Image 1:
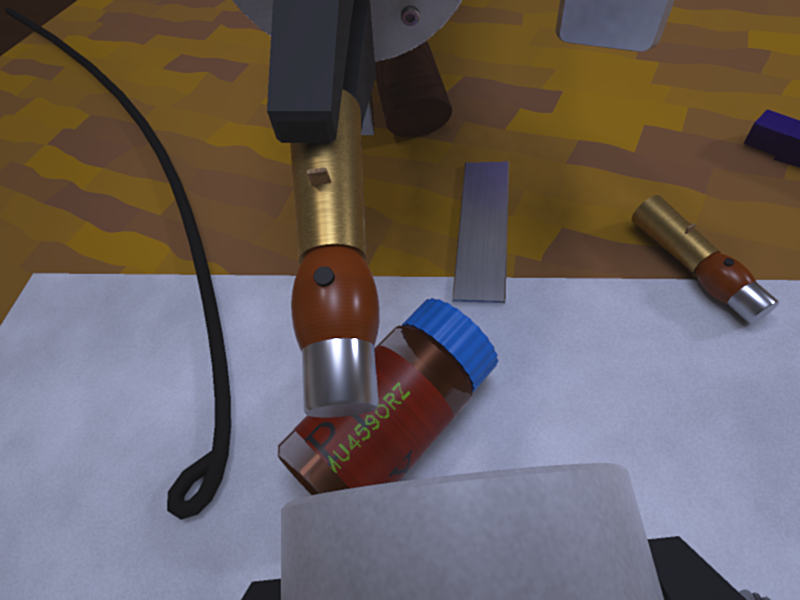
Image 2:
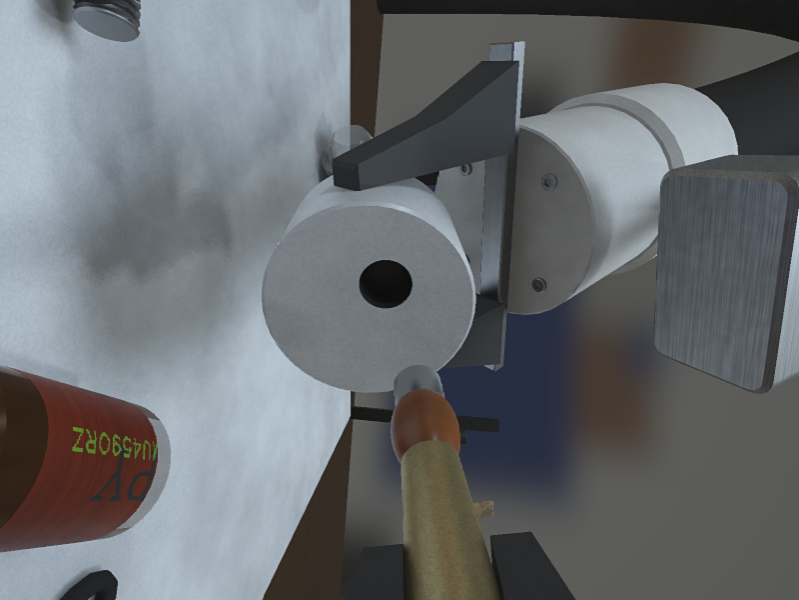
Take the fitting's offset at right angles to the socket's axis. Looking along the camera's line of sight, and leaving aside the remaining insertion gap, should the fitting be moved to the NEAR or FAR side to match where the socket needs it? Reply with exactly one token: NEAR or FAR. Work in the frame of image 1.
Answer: FAR

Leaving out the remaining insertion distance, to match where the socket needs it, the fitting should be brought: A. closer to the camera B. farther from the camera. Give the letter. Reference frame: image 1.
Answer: B

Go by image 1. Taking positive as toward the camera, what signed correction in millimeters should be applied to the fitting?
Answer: -5.0 mm

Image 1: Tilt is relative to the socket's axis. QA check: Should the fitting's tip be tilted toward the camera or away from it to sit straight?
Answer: The tip should be tilted 2° toward the camera.

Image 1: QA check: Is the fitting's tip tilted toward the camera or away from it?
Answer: The tip is tilted 2° away from the camera.

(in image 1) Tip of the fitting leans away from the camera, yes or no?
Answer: Yes

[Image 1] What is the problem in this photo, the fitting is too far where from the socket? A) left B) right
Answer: A
